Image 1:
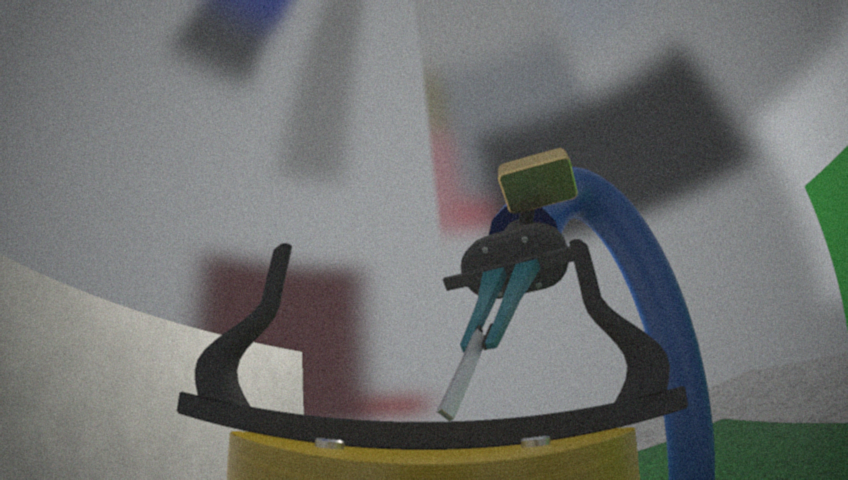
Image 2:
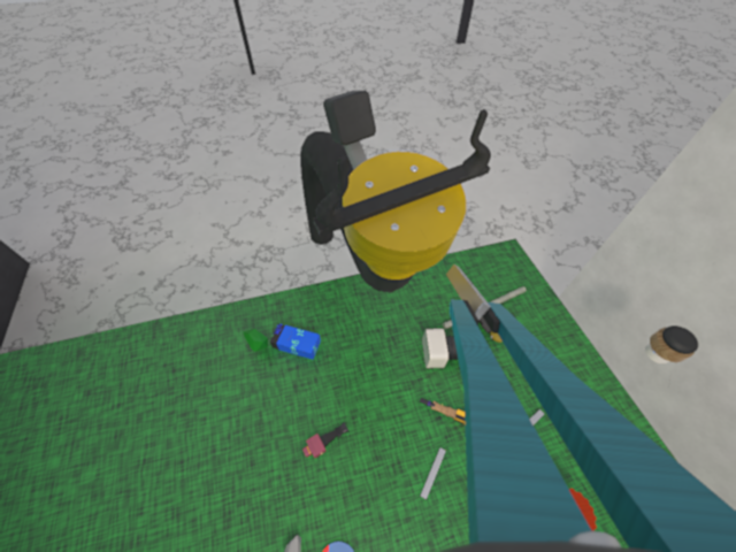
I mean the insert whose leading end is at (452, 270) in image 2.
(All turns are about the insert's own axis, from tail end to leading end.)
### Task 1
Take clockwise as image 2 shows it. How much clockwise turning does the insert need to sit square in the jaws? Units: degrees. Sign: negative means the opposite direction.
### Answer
-31
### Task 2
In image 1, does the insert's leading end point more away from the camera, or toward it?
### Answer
Toward
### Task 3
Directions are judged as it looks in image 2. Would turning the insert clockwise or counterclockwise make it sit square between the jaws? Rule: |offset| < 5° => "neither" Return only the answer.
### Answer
Counterclockwise
